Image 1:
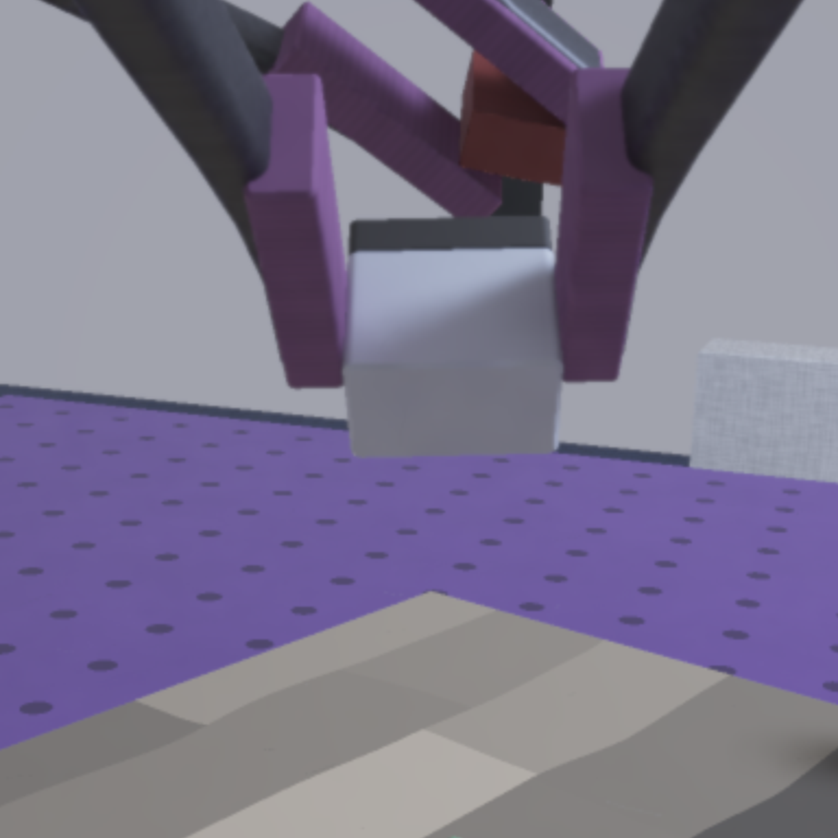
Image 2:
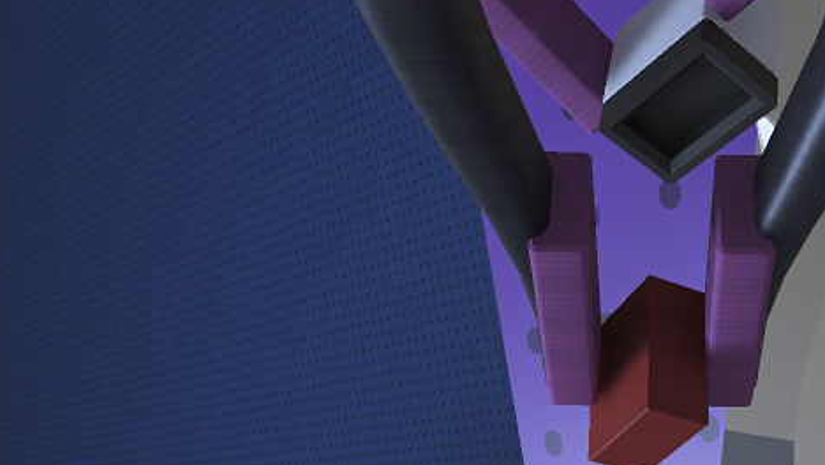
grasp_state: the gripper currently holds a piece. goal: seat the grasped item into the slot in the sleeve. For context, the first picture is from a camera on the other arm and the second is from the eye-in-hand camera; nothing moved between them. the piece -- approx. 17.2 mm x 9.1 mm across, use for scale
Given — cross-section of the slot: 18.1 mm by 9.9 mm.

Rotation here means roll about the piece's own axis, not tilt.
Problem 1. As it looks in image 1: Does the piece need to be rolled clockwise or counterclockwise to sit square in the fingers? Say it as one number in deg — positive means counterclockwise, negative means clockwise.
-28.6
